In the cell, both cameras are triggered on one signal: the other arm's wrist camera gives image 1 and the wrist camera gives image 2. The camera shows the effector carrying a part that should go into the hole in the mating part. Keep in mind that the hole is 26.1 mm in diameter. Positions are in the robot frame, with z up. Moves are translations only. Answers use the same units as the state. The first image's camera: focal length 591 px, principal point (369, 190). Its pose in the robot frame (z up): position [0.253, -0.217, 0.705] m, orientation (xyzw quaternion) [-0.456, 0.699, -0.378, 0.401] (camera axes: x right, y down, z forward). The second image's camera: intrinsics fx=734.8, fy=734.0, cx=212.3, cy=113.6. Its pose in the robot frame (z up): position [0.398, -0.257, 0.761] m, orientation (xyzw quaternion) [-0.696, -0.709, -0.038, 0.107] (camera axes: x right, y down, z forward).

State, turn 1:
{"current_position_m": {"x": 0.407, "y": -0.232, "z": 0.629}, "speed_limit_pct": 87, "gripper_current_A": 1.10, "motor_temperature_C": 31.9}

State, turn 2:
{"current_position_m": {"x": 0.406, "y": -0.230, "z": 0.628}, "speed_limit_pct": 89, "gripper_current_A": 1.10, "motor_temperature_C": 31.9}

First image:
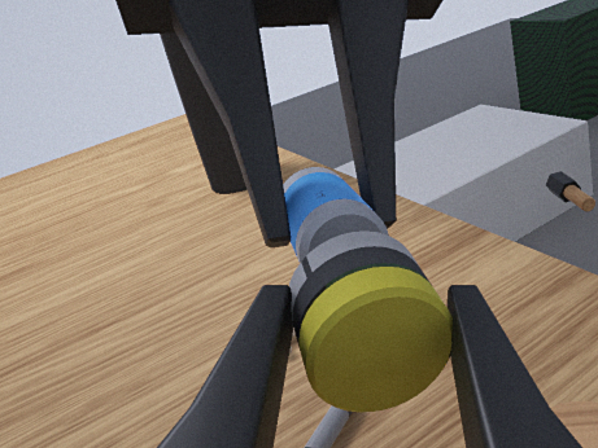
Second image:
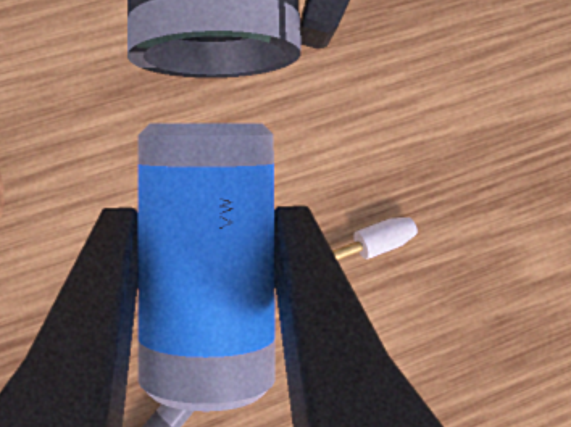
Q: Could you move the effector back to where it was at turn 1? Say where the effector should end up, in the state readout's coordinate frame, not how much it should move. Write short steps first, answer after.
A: Now at {"x": 0.406, "y": -0.230, "z": 0.628}
Move by {"x": 0.001, "y": -0.002, "z": 0.001}
x: 0.406 + 0.001 = 0.407
y: -0.230 - 0.002 = -0.232
z: 0.628 + 0.001 = 0.629
Answer: {"x": 0.407, "y": -0.232, "z": 0.629}
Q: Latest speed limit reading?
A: 89%
